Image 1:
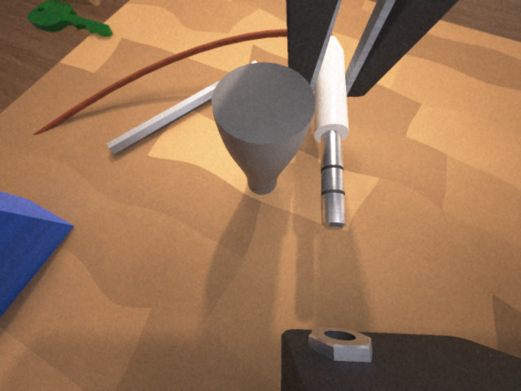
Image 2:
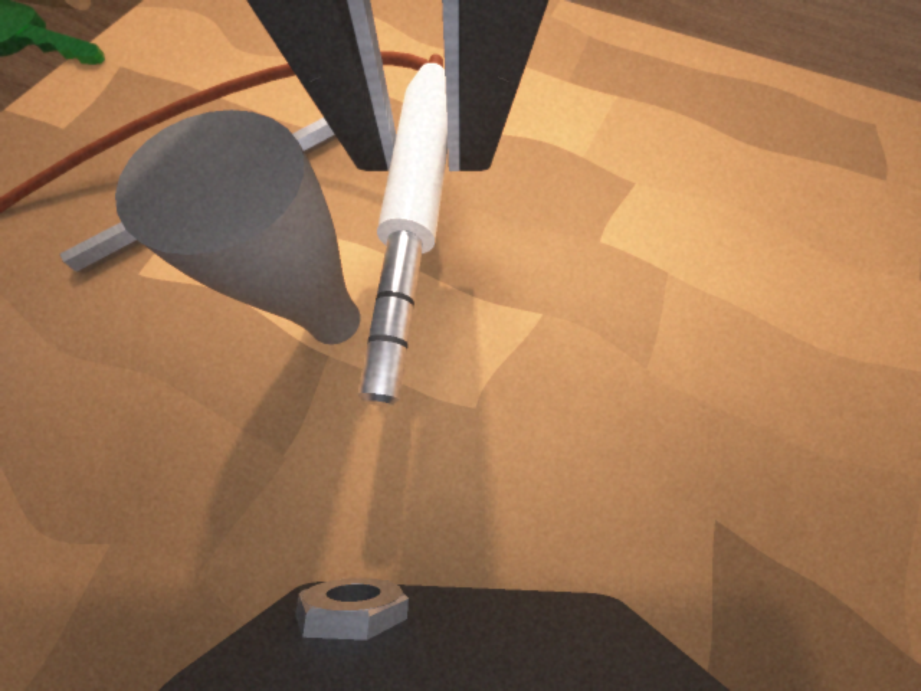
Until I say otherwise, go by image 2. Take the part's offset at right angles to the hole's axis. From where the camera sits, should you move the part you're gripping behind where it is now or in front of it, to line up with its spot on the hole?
Behind

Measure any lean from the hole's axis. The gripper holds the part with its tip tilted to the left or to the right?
The tip is tilted to the left.

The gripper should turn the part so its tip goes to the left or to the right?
So the tip goes to the right.

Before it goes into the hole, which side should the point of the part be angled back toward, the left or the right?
It should be angled back toward the right.
